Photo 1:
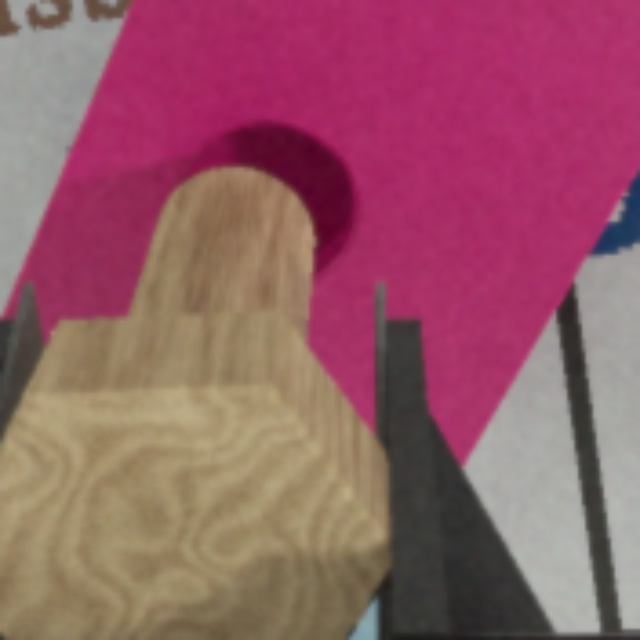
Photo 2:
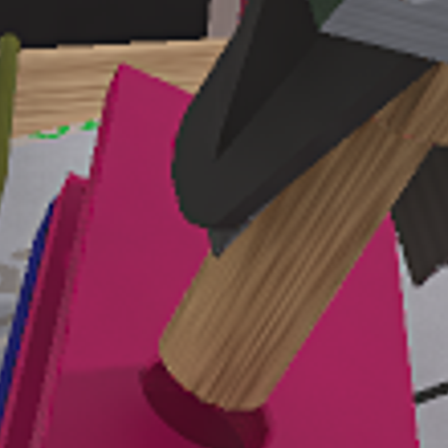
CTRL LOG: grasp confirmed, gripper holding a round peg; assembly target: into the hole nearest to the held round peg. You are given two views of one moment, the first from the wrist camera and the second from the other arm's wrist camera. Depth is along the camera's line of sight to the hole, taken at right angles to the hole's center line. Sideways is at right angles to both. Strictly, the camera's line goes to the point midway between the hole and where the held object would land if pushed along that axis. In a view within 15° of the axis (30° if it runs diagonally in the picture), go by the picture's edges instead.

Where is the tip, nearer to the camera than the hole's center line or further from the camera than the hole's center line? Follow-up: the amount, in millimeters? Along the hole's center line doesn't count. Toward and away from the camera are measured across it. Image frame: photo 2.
2 mm nearer

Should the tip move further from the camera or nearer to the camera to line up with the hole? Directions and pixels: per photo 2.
Further
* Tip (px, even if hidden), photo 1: (236, 237)
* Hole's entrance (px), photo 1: (266, 210)
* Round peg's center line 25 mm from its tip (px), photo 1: (213, 351)
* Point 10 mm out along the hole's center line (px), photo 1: (261, 249)
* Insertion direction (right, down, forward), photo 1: [0.00, -0.42, 0.91]
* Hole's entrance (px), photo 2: (208, 402)
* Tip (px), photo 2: (212, 370)
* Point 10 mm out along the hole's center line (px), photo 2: (242, 347)
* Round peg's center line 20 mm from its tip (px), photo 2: (284, 251)
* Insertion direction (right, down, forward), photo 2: [-0.38, 0.67, 0.63]
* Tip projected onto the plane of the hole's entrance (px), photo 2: (192, 403)
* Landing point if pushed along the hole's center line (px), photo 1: (240, 215)
